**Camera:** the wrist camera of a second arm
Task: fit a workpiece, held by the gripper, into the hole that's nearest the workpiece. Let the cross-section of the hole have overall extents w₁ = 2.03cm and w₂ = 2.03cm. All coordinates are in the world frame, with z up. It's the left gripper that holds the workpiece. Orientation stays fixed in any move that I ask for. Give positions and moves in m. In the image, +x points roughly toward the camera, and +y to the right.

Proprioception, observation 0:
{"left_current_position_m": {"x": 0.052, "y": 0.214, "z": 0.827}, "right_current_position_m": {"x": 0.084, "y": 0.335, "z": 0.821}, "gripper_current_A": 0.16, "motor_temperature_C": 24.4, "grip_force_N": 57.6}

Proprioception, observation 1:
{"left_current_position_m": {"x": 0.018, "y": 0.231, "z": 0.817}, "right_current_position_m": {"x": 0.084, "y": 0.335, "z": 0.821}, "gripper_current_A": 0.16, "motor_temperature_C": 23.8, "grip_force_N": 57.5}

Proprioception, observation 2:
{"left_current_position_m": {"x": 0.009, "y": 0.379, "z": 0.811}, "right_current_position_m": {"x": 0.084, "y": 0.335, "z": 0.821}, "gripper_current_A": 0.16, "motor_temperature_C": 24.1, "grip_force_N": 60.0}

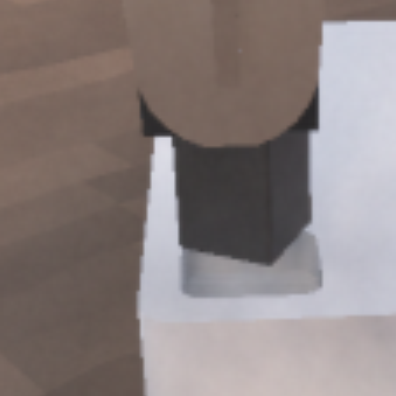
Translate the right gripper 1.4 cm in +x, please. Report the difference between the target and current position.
{"x": 0.014, "y": 0.000, "z": 0.000}
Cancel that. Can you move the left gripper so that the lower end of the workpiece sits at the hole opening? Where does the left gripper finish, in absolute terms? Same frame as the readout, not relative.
{"x": 0.010, "y": 0.379, "z": 0.807}
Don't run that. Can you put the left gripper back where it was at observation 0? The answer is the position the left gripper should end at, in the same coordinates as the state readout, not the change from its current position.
{"x": 0.052, "y": 0.214, "z": 0.827}
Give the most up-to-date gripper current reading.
0.16 A
